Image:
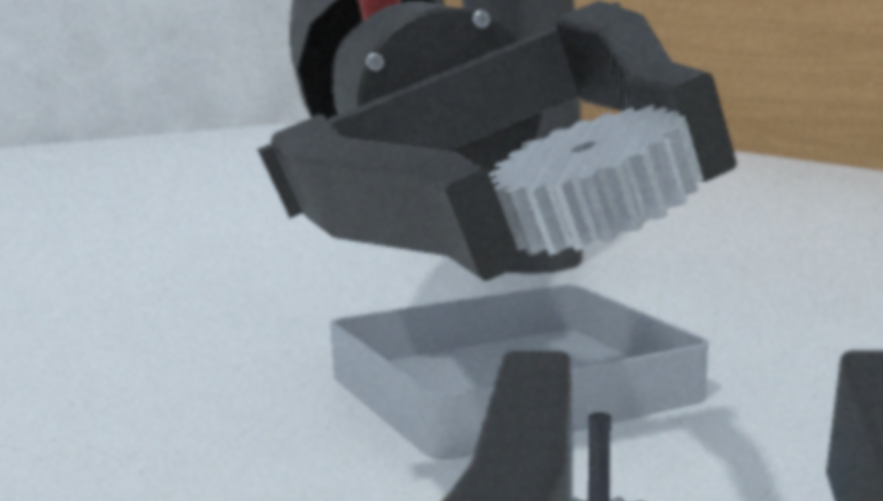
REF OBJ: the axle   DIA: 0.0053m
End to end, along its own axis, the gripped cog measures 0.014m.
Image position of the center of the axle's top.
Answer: (599, 416)
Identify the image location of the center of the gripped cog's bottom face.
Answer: (603, 206)
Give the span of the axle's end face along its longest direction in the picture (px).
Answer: 23
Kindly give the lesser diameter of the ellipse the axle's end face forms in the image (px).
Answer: 9
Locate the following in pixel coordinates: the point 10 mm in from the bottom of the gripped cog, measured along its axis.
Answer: (589, 162)
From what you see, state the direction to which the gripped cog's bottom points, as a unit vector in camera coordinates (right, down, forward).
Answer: [0.31, 0.85, 0.42]
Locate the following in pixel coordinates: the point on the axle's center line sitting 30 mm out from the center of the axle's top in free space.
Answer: (601, 286)
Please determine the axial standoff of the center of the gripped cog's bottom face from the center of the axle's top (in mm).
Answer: 47
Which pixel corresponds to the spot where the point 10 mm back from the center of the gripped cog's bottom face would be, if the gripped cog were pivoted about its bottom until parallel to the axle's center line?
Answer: (604, 159)
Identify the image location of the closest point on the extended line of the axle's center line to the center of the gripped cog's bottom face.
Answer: (601, 206)
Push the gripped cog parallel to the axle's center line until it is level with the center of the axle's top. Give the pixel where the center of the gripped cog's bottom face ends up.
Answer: (601, 417)
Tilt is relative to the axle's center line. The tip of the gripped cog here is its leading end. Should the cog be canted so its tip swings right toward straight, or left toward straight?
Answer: Left
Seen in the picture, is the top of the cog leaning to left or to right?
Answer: left
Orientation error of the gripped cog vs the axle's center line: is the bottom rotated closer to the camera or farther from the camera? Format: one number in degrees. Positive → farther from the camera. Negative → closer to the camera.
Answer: 8
